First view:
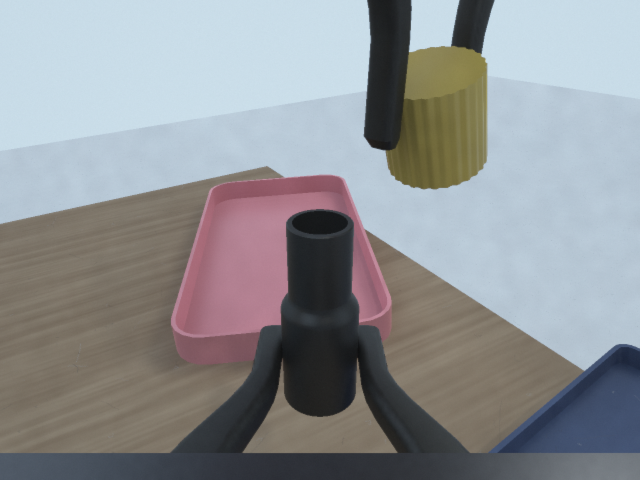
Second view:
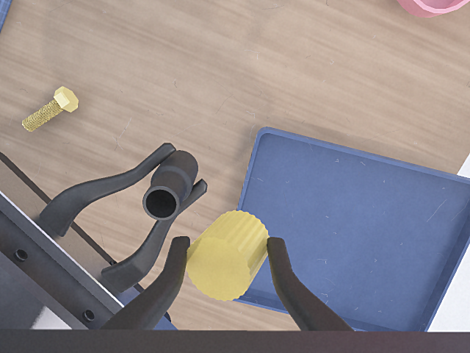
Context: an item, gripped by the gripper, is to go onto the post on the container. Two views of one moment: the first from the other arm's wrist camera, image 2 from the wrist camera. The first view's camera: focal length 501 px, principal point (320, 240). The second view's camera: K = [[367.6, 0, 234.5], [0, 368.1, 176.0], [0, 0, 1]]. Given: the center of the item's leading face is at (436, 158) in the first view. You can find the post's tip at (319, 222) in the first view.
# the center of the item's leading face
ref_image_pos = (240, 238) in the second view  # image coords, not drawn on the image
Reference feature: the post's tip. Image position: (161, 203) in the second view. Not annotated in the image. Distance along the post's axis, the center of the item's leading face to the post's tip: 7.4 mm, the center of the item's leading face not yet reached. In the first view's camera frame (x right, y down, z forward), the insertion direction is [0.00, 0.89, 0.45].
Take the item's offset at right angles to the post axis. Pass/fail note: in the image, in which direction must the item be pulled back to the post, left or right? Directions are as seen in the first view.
Left
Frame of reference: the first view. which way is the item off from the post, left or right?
right
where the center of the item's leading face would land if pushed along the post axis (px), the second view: (240, 228)
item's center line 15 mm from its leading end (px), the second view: (222, 261)
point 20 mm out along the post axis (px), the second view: (146, 231)
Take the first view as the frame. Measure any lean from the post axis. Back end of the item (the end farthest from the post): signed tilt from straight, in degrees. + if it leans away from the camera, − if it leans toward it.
-17°
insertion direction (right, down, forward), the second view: [0.02, -0.32, 0.95]
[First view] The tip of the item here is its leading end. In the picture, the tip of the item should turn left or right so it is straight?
left
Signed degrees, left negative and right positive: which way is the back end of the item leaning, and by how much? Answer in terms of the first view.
-11°
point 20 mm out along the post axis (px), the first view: (319, 115)
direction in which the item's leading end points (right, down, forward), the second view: [0.36, -0.29, 0.88]
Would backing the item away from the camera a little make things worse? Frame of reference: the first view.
Yes
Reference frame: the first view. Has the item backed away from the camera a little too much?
Yes
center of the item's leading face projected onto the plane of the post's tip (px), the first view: (432, 192)
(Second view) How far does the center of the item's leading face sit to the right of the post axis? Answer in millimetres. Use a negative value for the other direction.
28.6
